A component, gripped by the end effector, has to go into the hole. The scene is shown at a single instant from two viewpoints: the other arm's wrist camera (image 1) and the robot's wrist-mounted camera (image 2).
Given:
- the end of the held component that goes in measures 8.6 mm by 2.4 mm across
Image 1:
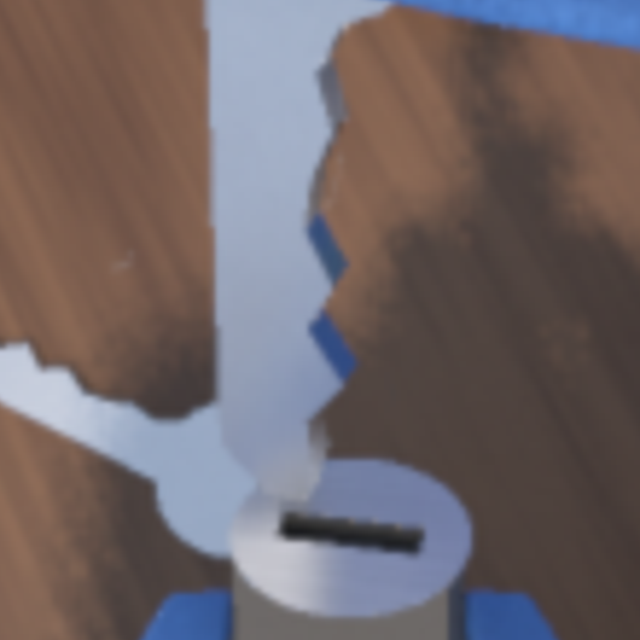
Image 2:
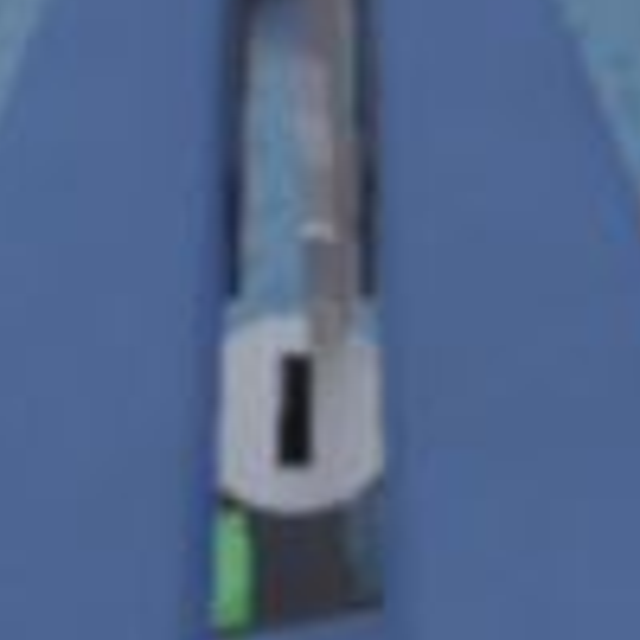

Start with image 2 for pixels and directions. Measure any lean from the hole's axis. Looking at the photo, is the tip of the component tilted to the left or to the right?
To the right.
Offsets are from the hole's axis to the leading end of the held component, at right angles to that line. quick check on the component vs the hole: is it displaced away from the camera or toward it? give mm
away from the camera, 4 mm
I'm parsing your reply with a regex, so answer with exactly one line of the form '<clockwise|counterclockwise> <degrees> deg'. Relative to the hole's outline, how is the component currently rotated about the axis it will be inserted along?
clockwise 11 deg
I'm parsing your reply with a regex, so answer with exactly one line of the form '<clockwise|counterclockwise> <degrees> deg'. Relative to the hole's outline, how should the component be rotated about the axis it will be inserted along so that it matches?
counterclockwise 11 deg
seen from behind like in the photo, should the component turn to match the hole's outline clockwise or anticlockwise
anticlockwise
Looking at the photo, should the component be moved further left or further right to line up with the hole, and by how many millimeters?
Further left, 2 mm
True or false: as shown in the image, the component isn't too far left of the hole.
True
